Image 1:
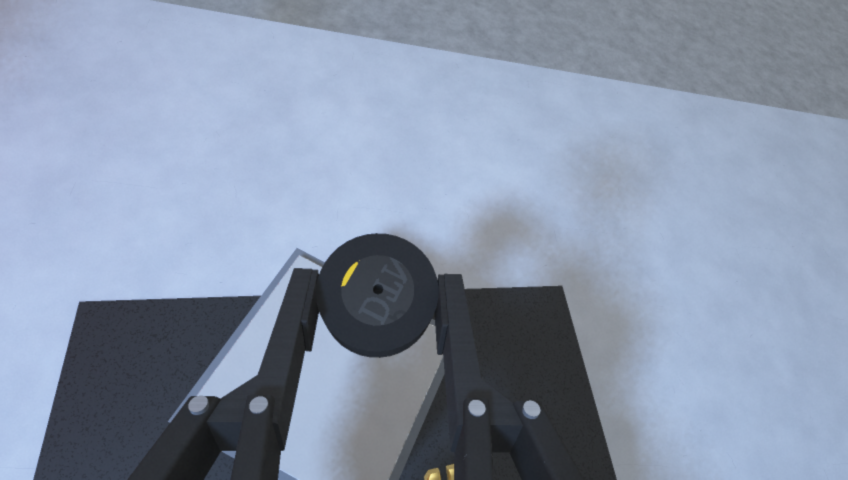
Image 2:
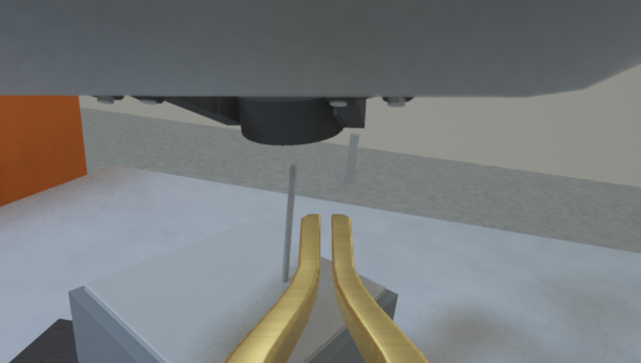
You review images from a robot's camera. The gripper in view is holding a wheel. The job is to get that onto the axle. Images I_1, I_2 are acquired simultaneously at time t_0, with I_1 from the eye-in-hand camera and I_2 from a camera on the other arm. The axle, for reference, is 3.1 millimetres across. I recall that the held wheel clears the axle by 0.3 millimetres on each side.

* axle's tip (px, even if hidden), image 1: [377, 316]
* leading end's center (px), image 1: [378, 301]
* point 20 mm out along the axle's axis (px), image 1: [383, 299]
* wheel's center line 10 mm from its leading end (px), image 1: [378, 294]
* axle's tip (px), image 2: [293, 164]
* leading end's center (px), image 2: [293, 129]
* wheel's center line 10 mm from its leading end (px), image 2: [291, 106]
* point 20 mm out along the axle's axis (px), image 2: [297, 118]
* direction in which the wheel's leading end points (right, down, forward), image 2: [0.04, 0.91, 0.41]
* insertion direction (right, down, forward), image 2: [-0.10, 0.94, 0.33]
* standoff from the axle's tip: 15.0 mm
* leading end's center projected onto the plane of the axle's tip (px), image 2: [290, 163]
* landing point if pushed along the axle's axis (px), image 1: [374, 314]

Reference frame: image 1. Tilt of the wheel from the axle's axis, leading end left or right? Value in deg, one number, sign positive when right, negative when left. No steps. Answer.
5

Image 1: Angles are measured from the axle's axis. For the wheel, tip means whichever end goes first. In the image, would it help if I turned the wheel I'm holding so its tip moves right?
No

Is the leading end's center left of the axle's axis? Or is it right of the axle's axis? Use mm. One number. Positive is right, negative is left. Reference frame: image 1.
-1.8

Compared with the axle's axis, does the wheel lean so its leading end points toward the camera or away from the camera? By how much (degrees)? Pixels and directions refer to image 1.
away, 8°

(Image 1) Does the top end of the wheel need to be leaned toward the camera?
No

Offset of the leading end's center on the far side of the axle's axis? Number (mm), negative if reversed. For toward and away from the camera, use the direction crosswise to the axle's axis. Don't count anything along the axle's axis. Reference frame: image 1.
0.6

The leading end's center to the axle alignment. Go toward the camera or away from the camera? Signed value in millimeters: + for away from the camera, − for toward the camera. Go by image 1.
-0.6
